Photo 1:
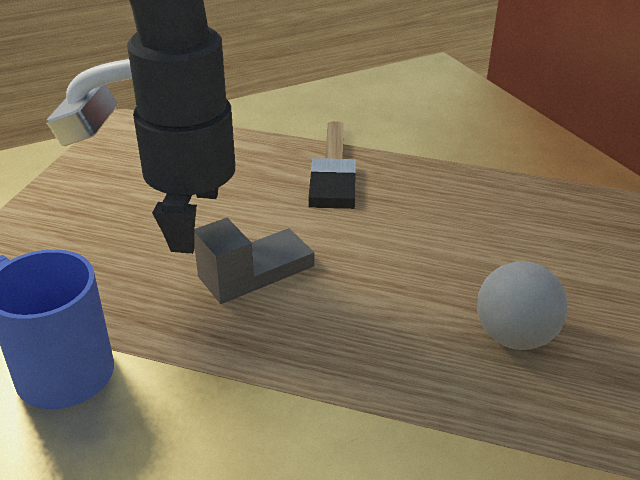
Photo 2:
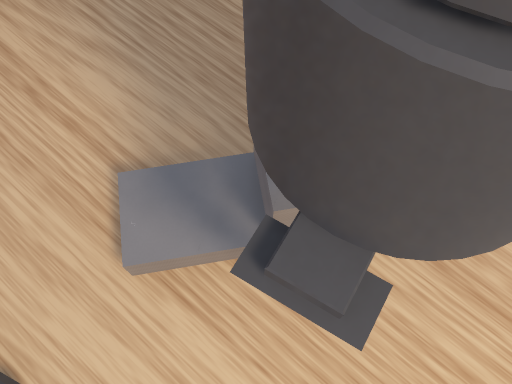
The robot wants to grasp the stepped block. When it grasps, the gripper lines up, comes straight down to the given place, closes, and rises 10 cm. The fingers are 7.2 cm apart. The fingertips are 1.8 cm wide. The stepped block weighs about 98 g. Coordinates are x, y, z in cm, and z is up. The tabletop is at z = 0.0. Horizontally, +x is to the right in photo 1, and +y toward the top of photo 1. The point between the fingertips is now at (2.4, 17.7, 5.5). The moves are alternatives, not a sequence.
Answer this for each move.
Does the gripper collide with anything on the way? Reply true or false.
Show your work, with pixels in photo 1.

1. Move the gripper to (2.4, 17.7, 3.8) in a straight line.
Path of the gripper's tip: (195, 222) to (197, 240)
Height above the table: 5.5 cm to 3.8 cm
Nothing is in the way.
Answer: false

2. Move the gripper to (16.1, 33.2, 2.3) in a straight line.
Path of the gripper's tip: (195, 222) to (354, 159)
Height above the table: 5.5 cm to 2.3 cm
After 3.1 cm, a finger hits the stepped block at (223, 237).
Answer: true

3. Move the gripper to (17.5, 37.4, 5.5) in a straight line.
Path of the gripper's tip: (195, 222) to (368, 111)
Height above the table: 5.5 cm to 5.5 cm
Nothing is in the way.
Answer: false

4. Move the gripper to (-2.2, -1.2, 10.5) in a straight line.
Path of the gripper's tip: (195, 222) to (68, 343)
Height above the table: 5.5 cm to 10.5 cm
Nothing is in the way.
Answer: false
